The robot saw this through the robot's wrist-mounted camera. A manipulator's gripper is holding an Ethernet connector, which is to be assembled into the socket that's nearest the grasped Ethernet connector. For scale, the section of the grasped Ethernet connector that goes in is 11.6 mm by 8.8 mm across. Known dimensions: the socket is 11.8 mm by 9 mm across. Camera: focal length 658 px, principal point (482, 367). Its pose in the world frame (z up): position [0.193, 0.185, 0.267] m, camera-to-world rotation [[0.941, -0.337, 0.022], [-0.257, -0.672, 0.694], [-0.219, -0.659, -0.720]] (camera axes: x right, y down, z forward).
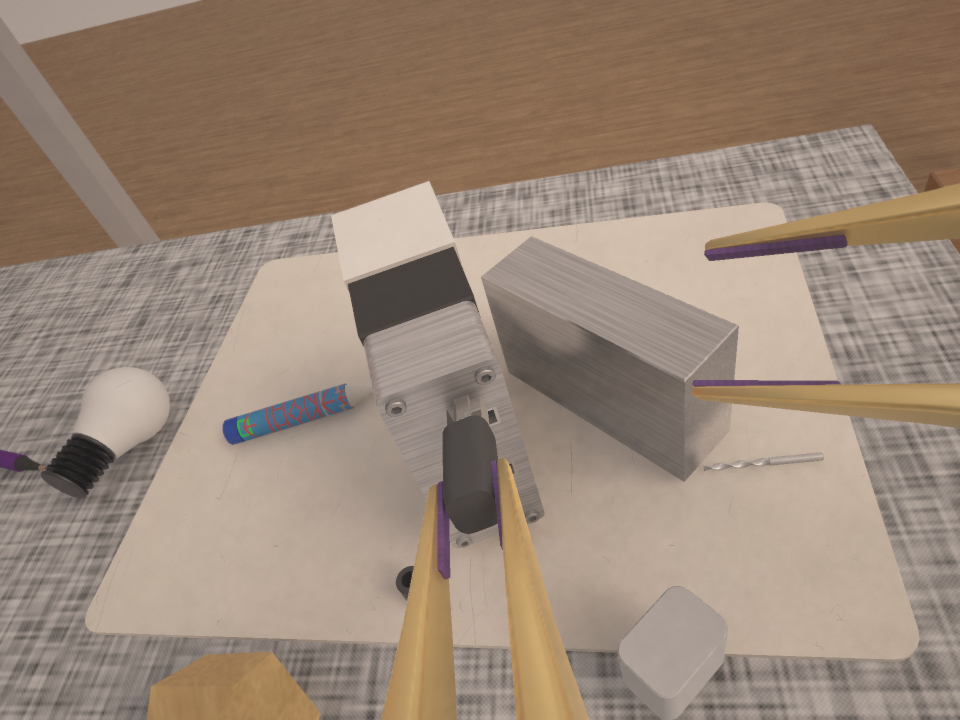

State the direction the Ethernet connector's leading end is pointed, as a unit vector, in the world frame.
[0.13, 0.95, -0.30]
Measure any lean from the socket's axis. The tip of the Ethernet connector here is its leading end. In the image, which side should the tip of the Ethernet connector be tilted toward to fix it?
Left
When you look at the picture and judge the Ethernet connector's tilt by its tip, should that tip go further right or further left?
The tip should go further left.
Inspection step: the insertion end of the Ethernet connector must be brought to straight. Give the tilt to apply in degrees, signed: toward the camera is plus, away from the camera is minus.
17°
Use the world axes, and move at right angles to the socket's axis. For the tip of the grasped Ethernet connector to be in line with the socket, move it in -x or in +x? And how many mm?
2.2 mm +x
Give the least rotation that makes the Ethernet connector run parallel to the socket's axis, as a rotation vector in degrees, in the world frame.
[17, 0, 8]
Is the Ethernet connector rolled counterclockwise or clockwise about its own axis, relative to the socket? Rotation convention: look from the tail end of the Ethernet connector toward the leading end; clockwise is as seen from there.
Counterclockwise
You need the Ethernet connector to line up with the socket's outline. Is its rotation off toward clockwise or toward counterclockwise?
It's off toward counterclockwise.
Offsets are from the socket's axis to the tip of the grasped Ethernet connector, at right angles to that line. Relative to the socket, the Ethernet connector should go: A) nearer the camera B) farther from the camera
B
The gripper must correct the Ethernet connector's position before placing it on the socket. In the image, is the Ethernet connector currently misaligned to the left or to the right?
To the left
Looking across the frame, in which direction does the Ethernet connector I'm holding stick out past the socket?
To the left.
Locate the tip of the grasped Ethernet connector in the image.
(467, 409)
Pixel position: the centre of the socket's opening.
(478, 421)
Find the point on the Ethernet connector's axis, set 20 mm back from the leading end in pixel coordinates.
(469, 446)
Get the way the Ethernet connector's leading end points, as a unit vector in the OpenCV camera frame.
[-0.06, -0.48, 0.87]
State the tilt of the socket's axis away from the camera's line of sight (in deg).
50
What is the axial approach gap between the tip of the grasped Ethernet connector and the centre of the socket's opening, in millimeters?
2.0
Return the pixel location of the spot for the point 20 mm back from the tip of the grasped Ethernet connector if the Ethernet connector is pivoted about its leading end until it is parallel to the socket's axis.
(483, 457)
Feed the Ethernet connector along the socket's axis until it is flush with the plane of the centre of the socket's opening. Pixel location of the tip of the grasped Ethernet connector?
(465, 405)
